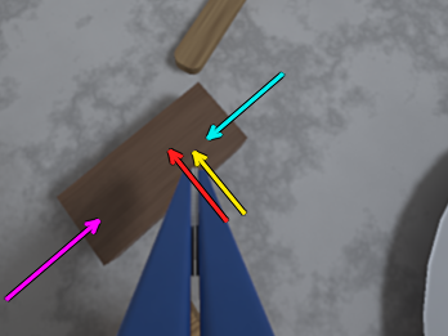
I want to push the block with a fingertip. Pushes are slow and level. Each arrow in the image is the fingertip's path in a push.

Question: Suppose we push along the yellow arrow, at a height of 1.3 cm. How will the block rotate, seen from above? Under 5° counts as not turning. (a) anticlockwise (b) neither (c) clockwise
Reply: a

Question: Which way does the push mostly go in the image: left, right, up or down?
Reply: up

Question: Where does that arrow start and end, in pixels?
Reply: From (243, 212) to (194, 153)
